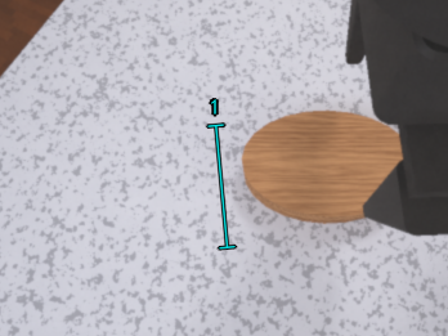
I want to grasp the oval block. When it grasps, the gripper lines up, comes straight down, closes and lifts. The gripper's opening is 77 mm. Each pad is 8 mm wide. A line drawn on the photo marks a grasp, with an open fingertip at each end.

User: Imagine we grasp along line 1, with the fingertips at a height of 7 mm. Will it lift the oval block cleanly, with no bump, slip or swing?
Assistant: No.
